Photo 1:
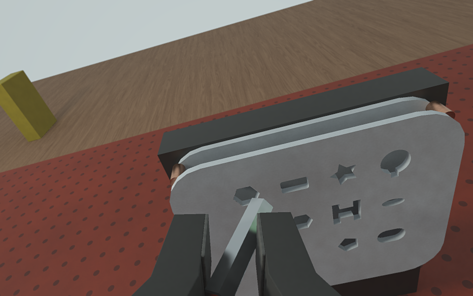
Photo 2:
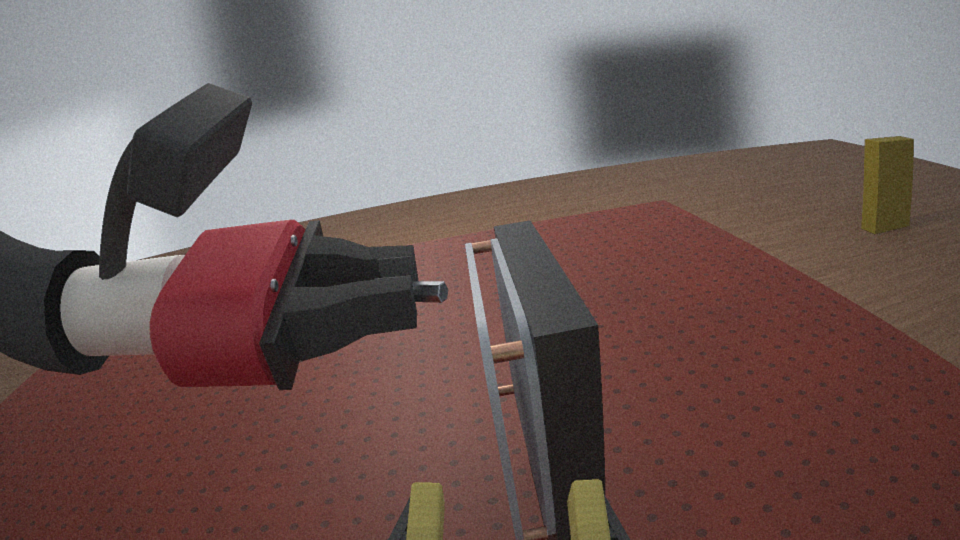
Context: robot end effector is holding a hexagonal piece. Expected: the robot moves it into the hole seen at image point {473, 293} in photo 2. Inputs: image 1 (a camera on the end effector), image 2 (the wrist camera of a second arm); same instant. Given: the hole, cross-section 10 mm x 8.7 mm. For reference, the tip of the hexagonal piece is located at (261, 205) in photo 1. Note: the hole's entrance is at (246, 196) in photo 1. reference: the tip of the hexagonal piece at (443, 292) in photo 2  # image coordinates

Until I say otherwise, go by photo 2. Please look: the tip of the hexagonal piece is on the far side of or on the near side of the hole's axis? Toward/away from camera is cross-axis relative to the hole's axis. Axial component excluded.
near side
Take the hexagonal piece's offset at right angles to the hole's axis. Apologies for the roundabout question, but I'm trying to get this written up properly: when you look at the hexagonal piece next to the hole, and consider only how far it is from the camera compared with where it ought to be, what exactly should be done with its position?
Move it farther from the camera
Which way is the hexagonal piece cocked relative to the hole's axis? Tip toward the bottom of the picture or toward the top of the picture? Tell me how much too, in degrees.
down, 9.4°
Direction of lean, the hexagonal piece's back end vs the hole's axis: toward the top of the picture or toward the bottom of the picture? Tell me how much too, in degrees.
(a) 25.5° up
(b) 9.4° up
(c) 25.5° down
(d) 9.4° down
b
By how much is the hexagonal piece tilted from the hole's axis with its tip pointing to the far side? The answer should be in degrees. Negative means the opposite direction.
-27.3
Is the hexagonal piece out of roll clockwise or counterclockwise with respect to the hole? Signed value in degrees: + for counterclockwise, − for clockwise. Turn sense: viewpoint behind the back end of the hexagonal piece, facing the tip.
6.6
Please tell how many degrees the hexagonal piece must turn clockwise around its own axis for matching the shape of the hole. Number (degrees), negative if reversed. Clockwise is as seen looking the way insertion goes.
6.6
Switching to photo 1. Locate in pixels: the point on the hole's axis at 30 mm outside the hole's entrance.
(255, 267)
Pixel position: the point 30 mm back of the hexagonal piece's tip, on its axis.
(221, 289)
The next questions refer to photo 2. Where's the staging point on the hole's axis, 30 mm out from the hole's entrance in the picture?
(402, 306)
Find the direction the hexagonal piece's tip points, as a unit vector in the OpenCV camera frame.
[0.89, -0.01, -0.45]
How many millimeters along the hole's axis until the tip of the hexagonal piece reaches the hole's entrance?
11.5 mm
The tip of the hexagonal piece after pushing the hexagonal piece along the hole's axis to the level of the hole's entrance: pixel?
(472, 287)
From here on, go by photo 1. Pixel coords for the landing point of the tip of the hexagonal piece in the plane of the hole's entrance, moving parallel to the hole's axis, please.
(257, 182)
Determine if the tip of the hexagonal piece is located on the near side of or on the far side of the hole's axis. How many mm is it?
near side, 5.7 mm
